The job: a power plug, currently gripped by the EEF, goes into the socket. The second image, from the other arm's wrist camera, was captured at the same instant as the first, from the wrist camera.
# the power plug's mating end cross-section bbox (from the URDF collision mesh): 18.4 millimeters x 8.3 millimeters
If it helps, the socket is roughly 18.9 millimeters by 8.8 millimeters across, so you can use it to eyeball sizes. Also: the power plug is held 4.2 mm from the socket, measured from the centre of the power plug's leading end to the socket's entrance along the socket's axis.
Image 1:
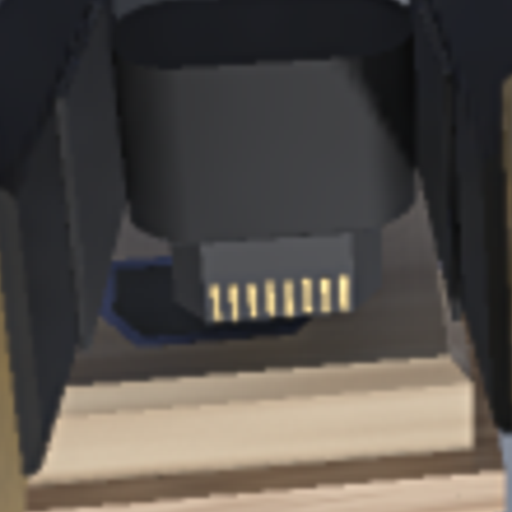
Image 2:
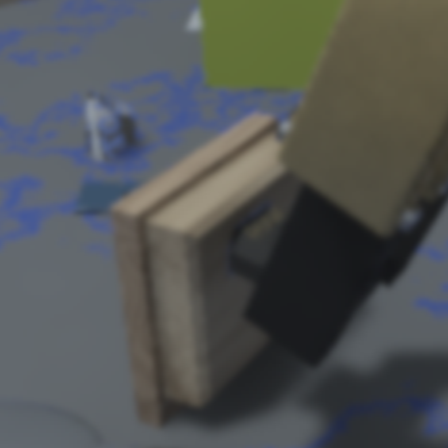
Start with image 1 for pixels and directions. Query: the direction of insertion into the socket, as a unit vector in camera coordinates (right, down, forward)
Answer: [0.00, 0.77, 0.64]
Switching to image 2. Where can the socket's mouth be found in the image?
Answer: (253, 234)
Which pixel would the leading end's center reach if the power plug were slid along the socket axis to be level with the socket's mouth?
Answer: (237, 231)
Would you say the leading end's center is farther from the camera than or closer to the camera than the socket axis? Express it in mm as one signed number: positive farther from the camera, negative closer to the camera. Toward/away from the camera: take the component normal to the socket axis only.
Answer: -7.1
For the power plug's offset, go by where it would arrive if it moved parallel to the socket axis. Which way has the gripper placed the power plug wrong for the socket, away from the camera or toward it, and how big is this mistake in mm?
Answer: Toward the camera, 7.1 mm.
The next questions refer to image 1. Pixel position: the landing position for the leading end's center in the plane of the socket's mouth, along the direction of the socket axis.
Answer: (282, 322)
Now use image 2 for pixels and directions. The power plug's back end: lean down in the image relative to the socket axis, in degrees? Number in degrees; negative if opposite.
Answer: 10
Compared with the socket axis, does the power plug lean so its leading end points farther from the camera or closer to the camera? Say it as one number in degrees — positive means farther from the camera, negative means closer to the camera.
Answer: -5
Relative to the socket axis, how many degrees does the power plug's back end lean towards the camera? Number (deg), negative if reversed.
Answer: -5
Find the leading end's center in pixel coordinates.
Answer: (254, 235)
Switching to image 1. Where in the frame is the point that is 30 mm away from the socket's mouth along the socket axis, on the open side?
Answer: (185, 46)
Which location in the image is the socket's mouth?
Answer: (216, 296)
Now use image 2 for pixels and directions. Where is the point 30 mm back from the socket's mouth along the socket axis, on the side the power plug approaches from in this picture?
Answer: (375, 266)
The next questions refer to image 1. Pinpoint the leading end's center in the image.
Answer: (279, 290)
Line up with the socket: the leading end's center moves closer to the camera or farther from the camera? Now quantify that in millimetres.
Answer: 4.2 mm farther
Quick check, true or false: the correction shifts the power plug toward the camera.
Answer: False
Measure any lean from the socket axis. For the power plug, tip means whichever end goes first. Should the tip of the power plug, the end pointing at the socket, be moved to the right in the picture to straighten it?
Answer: Yes
